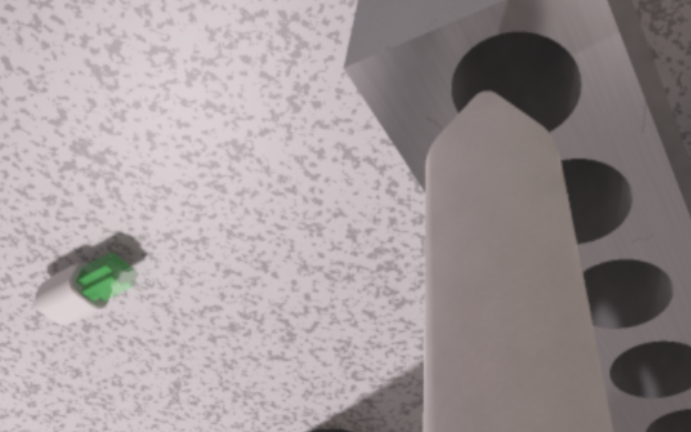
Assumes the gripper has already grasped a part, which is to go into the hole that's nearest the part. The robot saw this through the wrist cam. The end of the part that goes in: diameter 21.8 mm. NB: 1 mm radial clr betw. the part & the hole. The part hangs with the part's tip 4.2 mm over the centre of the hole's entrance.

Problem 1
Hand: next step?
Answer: Tilt the part's tail end 3.0° left and 4.1° farther from the camera, pivoting on its tip. Shift the part 5.3 mm right. Then guide it straight in.
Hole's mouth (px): (515, 89)
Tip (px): (486, 104)
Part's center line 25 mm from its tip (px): (494, 188)
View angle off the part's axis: 31.4°
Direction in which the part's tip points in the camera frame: [0.00, -0.67, 0.75]
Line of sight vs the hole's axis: 34.5°
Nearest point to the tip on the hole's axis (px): (516, 102)
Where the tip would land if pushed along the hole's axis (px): (486, 91)
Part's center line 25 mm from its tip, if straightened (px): (486, 197)
